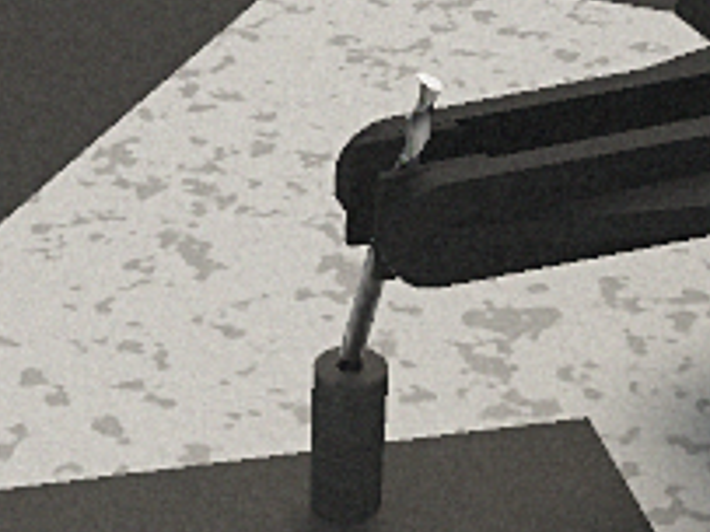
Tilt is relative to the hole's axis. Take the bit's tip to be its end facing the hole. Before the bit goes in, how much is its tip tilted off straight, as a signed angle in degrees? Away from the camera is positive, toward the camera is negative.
+19.4°
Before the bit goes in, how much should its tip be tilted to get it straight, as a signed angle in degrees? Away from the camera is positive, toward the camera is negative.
-19.4°
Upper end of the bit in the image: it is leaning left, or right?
right
